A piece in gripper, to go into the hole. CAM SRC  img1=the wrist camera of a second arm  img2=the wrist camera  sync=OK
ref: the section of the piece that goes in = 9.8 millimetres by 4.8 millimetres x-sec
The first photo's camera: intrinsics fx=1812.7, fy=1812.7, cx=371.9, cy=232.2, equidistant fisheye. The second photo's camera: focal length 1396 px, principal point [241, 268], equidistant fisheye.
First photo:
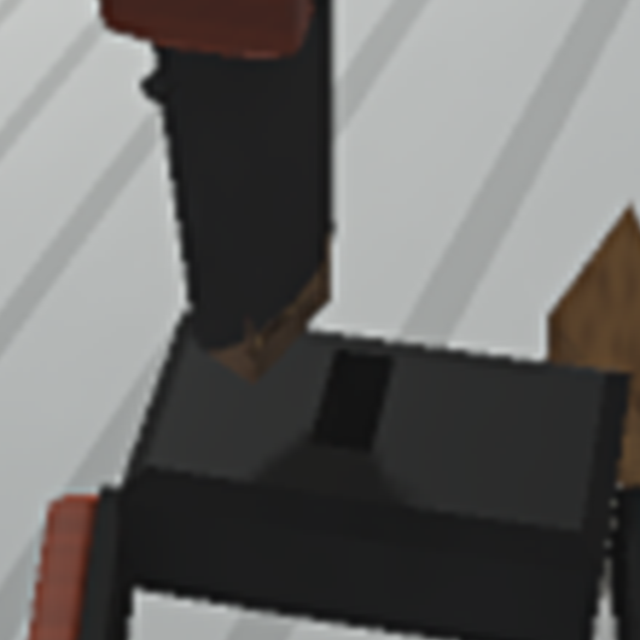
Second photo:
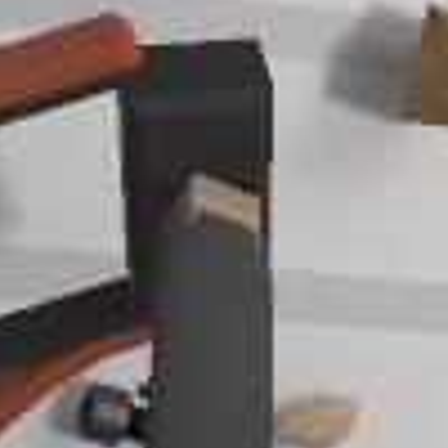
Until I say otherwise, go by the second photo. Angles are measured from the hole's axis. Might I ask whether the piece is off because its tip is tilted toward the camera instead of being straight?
Yes
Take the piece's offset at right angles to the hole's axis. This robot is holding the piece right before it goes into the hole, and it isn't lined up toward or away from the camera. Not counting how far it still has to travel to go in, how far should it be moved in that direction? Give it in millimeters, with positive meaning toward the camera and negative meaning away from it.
-6 mm
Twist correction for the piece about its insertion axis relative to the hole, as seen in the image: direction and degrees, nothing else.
counterclockwise 25.8°
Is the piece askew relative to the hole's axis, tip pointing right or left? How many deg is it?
10.0° right
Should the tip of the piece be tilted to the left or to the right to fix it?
The tip should be tilted to the left.
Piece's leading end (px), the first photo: [269, 328]
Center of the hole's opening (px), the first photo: [353, 399]
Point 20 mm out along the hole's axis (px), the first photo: [345, 230]
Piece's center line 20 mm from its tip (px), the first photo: [258, 182]
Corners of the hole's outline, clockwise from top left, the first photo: [335, 348], [396, 357], [372, 452], [308, 443]
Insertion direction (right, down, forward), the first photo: [0.02, 0.69, 0.72]
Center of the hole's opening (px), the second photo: [213, 202]
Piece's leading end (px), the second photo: [218, 197]
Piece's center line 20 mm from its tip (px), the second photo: [215, 299]
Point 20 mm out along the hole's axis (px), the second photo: [234, 290]
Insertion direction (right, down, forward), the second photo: [-0.15, -0.62, 0.77]
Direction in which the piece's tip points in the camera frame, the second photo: [0.01, -0.67, 0.74]
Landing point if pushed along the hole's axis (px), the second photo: [210, 164]
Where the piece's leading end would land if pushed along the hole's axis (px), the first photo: [275, 391]
